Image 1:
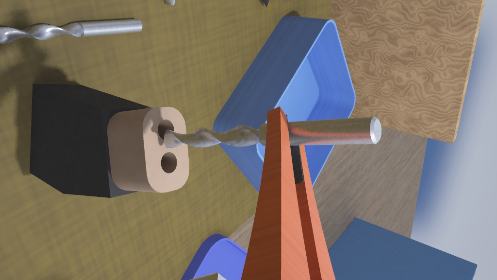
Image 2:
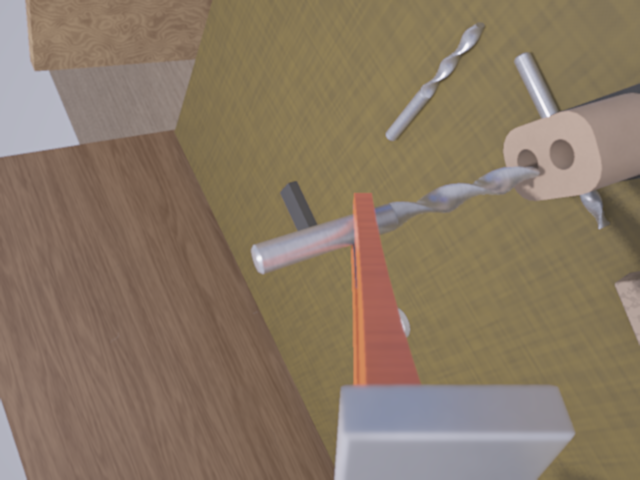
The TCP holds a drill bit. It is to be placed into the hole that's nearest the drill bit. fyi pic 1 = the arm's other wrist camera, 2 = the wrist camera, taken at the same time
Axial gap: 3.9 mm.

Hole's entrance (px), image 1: x=166, y=129
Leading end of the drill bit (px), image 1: x=167, y=138
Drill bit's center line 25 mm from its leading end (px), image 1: x=204, y=137
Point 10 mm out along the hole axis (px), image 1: x=179, y=128
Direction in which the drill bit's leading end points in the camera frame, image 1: [-0.80, 0.02, 0.60]
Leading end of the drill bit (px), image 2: x=529, y=172
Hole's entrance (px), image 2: x=527, y=163
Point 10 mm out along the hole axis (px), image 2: x=505, y=169
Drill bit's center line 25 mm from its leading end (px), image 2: x=473, y=190
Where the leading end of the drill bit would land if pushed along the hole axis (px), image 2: x=538, y=169
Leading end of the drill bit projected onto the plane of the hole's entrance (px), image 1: x=161, y=139
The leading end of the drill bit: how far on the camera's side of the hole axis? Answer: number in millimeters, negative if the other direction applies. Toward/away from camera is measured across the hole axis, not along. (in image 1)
3.2
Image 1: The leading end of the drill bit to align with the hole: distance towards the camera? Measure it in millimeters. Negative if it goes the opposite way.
-3.2
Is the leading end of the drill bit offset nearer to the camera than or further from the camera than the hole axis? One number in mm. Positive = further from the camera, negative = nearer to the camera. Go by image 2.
-4.1
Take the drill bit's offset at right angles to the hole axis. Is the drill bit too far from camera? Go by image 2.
No
